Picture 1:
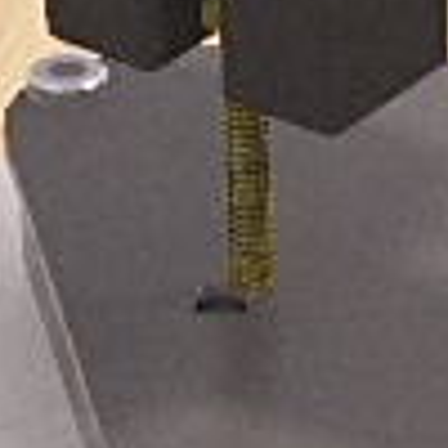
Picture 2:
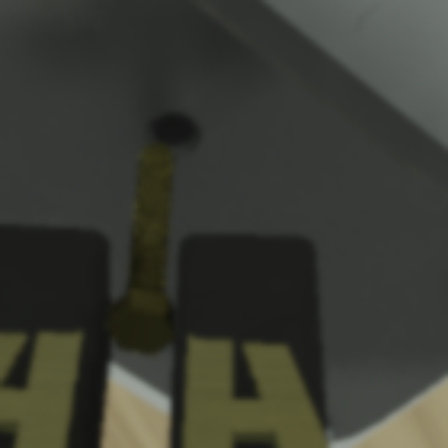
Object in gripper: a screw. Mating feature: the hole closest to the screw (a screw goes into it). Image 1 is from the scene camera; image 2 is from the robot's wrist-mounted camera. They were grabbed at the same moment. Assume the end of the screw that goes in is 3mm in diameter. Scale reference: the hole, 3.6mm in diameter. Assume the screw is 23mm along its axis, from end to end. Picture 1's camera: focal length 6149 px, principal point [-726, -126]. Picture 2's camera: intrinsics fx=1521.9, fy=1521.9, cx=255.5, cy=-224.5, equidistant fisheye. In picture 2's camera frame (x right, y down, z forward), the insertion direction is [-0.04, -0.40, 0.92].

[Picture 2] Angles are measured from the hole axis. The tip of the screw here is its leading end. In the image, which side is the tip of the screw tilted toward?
Right
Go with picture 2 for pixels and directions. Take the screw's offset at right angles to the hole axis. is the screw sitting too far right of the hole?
no
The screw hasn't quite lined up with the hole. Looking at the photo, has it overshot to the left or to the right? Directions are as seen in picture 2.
It has overshot to the left.
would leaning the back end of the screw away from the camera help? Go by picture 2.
yes
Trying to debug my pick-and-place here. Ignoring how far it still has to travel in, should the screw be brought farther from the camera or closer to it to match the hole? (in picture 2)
Closer
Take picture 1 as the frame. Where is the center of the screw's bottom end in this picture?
[252, 286]
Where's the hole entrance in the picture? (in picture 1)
[220, 299]
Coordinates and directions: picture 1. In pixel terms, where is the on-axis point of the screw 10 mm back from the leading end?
[247, 158]
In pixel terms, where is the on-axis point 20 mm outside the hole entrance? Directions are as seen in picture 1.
[212, 33]
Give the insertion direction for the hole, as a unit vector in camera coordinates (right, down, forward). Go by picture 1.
[0.09, 0.91, 0.40]
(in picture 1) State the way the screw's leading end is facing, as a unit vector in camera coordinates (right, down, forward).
[0.10, 0.89, 0.45]
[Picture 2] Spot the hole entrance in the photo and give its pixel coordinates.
[173, 134]
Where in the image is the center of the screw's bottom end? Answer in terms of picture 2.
[156, 156]
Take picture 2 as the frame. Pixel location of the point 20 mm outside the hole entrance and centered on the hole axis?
[171, 297]
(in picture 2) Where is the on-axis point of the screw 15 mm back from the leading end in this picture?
[147, 268]
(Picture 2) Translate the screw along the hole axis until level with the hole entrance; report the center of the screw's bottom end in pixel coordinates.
[157, 151]
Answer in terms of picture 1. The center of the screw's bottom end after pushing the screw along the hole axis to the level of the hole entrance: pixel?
[252, 295]
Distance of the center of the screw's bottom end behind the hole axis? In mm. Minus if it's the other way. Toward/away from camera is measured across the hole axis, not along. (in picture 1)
0.6
